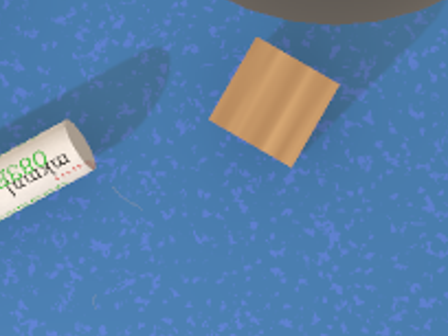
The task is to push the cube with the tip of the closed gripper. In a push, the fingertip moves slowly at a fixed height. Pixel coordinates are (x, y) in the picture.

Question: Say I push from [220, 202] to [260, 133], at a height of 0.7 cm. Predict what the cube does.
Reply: It slides along with almost no turn.
